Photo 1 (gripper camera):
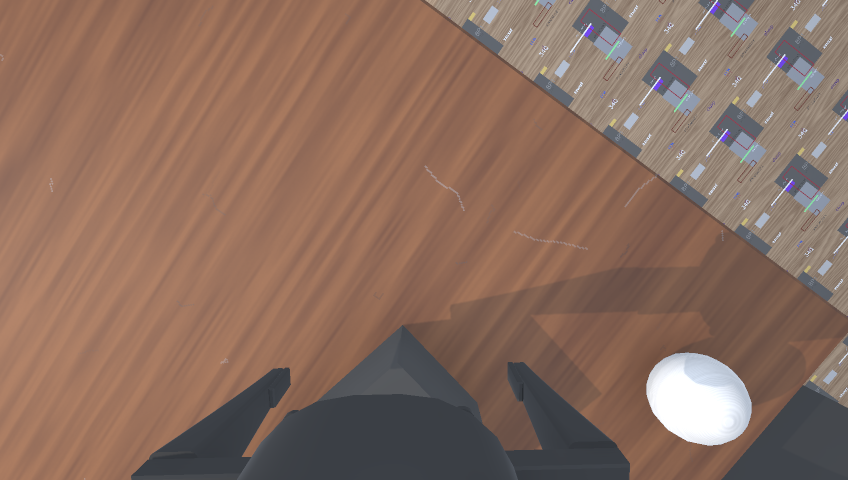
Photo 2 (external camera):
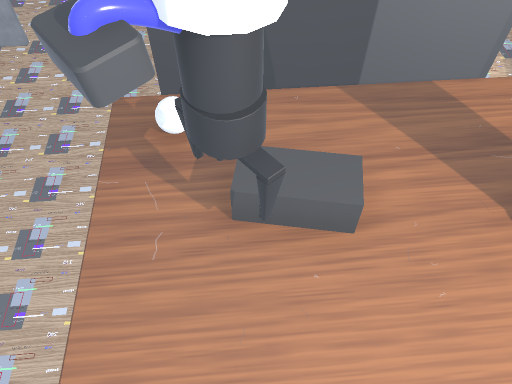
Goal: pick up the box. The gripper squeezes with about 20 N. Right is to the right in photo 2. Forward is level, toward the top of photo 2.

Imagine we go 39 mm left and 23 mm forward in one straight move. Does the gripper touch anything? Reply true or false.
false
